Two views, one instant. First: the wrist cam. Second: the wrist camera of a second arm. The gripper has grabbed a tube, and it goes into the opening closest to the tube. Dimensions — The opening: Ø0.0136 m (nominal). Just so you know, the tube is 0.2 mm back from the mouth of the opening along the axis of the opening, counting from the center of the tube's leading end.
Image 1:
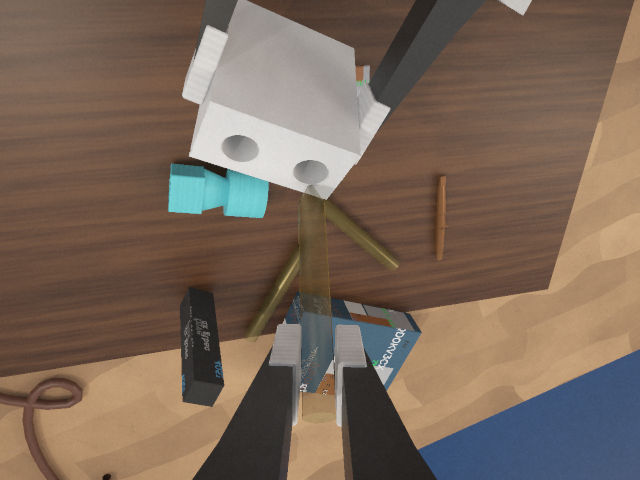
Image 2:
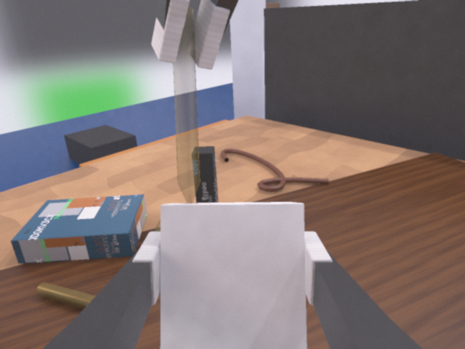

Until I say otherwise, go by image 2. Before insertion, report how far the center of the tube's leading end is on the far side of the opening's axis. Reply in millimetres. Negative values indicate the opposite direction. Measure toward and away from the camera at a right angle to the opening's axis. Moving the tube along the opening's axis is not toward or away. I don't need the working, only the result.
7.2
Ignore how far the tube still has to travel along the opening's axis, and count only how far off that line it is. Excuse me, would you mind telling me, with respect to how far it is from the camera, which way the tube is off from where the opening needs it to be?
Too far from the camera
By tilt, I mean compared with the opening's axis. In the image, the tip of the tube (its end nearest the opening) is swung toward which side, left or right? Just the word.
right
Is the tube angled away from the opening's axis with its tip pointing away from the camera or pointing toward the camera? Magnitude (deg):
Away, 1°
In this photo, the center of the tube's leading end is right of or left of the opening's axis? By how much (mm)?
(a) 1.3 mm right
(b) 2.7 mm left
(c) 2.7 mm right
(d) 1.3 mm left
b
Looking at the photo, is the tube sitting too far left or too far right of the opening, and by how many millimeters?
Too far left, 2.7 mm
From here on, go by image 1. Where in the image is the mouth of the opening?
(310, 173)
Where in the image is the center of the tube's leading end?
(310, 187)
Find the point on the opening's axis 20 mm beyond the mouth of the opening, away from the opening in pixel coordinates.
(309, 214)
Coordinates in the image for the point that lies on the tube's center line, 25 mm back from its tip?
(312, 238)
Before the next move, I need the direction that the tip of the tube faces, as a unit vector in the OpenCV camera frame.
[-0.04, -0.81, 0.59]
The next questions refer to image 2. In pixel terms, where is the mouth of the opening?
(195, 203)
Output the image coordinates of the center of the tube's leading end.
(189, 202)
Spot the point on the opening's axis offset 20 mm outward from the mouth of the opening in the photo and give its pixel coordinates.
(195, 158)
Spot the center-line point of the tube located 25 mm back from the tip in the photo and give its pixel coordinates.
(187, 148)
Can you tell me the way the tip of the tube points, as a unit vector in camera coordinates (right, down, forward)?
[0.04, 1.00, -0.03]
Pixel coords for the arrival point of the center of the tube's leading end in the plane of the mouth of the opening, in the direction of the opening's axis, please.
(189, 203)
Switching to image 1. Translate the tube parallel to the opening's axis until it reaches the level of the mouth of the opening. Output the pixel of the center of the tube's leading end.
(310, 186)
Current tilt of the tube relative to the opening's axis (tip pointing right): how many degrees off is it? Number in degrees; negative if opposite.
-2
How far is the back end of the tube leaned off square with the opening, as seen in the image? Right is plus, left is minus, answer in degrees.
2°
